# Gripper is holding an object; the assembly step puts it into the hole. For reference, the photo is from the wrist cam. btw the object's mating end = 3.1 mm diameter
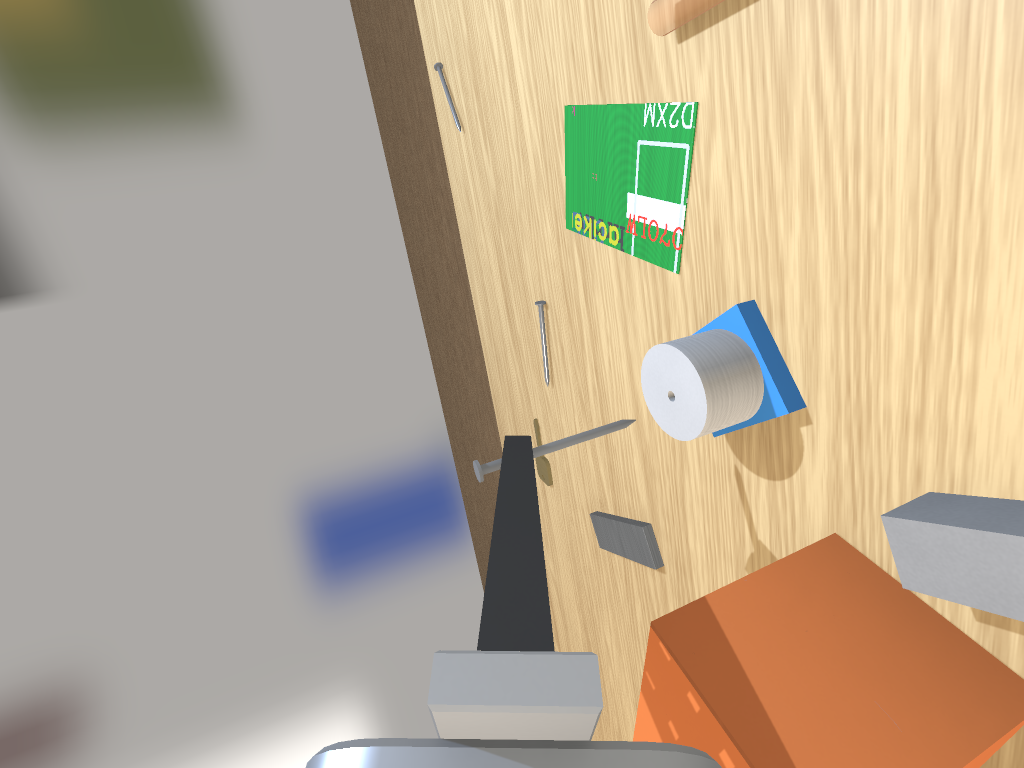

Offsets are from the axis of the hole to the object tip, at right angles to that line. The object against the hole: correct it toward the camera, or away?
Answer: toward the camera
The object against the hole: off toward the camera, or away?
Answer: away
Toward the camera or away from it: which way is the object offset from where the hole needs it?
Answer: Away
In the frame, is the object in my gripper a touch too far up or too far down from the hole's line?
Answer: down
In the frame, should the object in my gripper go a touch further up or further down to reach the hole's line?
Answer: up
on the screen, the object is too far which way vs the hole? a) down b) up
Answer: a
